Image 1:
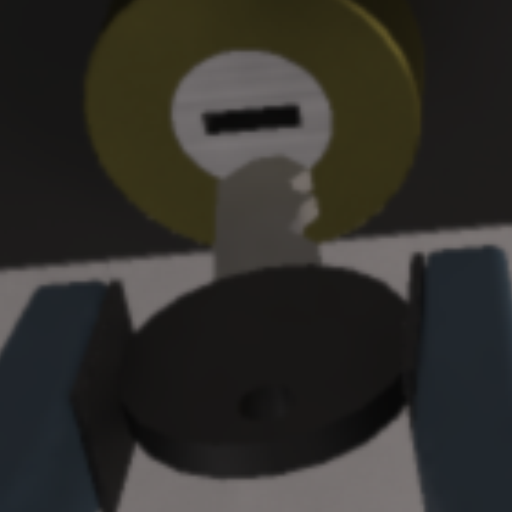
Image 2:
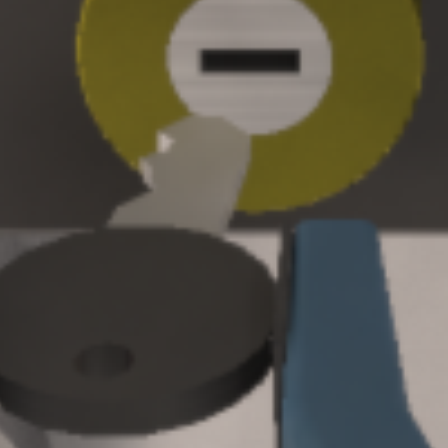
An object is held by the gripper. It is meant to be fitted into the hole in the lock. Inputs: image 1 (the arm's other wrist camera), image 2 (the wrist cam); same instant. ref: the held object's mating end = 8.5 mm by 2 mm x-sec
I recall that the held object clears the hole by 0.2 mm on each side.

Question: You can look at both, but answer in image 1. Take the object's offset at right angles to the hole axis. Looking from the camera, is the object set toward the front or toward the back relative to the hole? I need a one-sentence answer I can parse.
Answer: It is set toward the front.
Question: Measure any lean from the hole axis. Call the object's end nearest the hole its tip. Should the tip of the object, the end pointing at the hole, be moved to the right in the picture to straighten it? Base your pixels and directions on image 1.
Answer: Yes
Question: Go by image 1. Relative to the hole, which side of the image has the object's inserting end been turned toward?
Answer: Left
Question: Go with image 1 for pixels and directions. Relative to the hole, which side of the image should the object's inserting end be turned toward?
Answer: Right
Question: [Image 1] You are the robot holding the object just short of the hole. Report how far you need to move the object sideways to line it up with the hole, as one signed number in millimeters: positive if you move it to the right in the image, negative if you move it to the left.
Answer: -2.3 mm
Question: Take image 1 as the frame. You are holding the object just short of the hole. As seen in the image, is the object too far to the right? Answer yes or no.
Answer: Yes
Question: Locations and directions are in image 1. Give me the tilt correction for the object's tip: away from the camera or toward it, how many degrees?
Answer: Toward the camera, 5.1°
